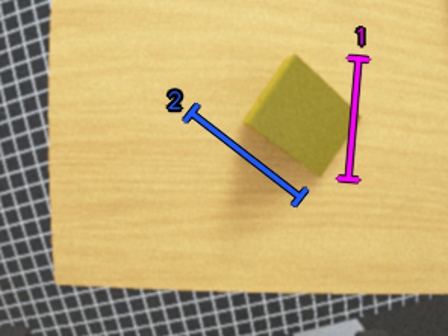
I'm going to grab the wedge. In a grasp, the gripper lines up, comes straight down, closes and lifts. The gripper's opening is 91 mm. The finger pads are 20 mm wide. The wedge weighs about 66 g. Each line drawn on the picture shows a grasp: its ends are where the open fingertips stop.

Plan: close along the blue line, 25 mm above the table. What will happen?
The fingers miss it, and close on air.
